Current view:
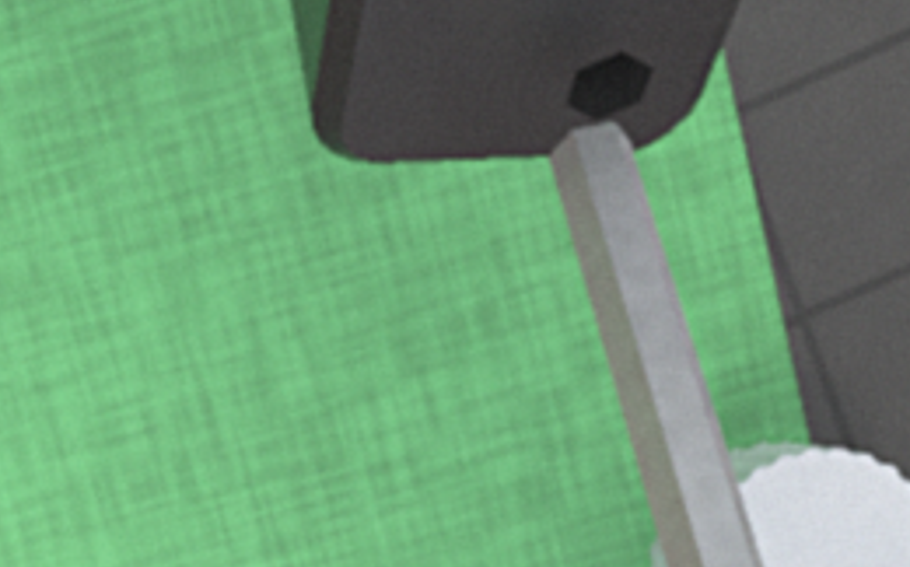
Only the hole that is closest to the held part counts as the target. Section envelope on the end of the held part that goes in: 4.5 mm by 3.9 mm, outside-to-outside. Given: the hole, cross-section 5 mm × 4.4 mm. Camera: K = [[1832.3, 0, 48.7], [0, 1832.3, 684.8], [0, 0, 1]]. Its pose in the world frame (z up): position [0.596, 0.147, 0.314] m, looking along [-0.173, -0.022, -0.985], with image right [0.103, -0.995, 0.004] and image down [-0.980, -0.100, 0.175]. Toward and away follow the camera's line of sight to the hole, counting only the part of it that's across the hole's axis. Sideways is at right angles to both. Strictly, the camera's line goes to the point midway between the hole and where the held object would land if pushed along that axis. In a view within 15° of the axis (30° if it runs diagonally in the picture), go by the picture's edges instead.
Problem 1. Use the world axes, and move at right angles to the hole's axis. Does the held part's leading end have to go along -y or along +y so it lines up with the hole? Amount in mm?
2.2 mm -y
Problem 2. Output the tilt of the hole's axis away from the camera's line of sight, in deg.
45.9
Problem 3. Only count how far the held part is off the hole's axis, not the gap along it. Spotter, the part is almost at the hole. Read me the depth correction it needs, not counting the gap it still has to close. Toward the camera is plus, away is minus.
-1.1 mm
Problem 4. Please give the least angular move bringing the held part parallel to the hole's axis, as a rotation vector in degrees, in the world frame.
[-3, 4, -2]
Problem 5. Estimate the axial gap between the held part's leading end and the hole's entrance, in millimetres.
4.7
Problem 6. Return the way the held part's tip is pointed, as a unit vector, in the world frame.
[0.79, 0.19, -0.58]
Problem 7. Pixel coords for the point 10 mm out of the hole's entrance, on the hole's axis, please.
(647, 217)
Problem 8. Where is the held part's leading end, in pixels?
(587, 146)
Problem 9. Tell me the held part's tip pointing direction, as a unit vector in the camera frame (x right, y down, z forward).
[-0.11, -0.90, 0.43]
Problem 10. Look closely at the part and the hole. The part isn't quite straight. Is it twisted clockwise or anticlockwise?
clockwise
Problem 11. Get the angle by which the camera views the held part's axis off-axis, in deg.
52.6
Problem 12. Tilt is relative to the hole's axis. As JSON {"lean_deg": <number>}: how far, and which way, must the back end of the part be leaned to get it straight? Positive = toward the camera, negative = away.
{"lean_deg": 5.3}
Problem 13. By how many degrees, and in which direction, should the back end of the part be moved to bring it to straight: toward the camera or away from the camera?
5.3°, toward the camera
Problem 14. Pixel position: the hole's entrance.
(609, 86)
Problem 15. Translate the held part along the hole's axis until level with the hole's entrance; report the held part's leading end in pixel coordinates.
(571, 85)
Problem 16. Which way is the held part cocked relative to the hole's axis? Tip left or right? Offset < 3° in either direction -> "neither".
neither
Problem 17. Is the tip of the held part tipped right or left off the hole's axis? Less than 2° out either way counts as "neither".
neither
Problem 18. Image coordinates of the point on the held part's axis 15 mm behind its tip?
(656, 371)
